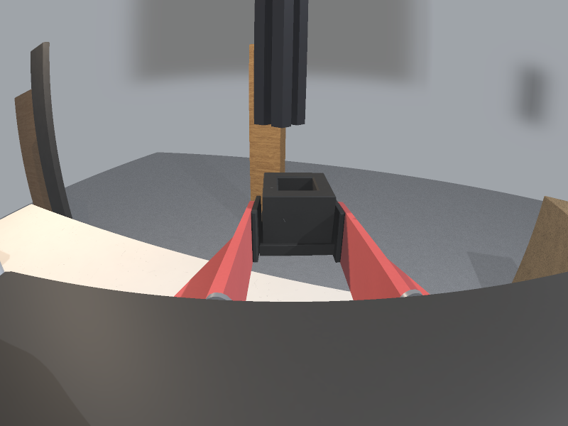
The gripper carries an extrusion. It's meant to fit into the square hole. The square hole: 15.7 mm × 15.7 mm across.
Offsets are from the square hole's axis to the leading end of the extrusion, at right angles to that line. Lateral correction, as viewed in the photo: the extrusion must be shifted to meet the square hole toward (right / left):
Right
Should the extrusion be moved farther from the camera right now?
No
